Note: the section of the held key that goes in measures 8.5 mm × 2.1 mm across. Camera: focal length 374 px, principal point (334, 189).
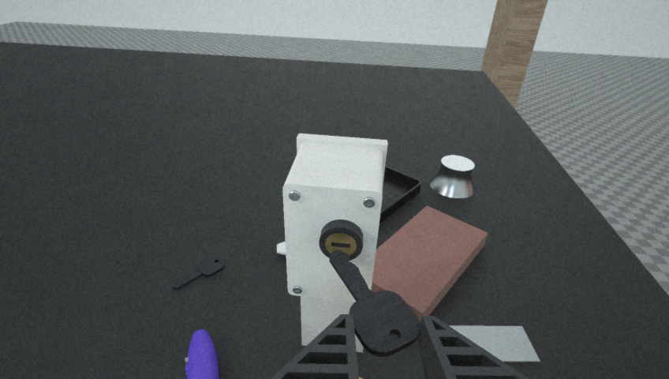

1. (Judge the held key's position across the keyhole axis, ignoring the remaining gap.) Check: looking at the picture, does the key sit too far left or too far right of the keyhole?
Too far left
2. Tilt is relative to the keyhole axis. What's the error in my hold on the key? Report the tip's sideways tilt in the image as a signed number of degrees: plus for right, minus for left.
-34°
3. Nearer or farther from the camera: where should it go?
farther
